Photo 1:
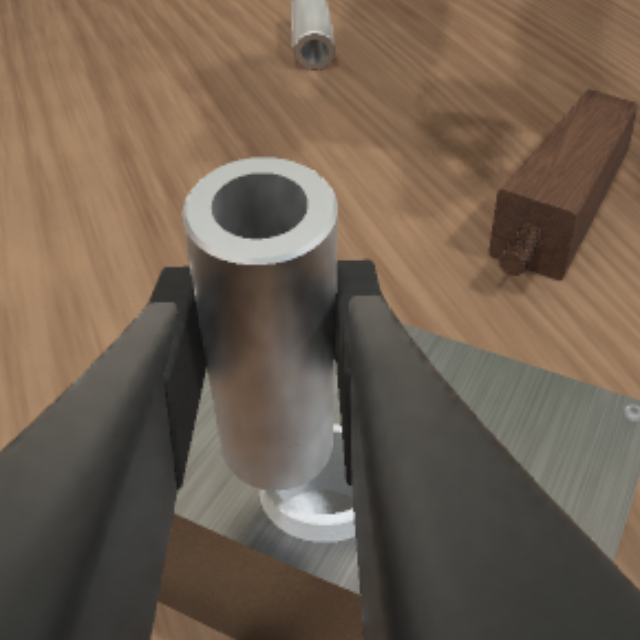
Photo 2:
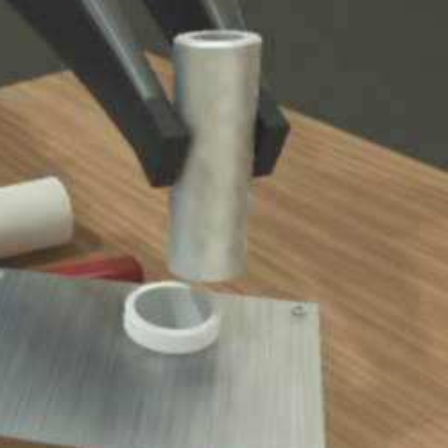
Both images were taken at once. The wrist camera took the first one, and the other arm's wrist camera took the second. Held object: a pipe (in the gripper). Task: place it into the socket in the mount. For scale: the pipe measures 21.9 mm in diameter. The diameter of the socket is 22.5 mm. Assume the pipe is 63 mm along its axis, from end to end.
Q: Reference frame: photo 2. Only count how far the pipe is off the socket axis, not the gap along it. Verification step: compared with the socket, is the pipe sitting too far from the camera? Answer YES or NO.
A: YES
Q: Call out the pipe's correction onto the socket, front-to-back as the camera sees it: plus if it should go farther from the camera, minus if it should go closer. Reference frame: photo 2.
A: -6 mm
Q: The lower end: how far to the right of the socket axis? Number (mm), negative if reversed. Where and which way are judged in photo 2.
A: 8
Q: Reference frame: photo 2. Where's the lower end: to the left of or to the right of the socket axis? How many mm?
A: Right, 8 mm
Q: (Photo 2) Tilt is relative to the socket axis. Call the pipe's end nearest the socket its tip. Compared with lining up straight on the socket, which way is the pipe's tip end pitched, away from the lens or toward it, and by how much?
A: Toward the lens, 9°
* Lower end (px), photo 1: (276, 441)
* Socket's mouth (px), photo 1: (324, 470)
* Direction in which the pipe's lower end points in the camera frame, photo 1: [0.04, 0.66, 0.75]
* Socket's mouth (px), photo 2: (173, 306)
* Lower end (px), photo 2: (205, 266)
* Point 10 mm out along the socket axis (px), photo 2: (175, 277)
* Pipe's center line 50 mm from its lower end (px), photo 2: (214, 87)
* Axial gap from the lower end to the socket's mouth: 11 mm
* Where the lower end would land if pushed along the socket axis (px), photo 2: (201, 299)
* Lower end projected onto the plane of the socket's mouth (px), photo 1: (277, 476)
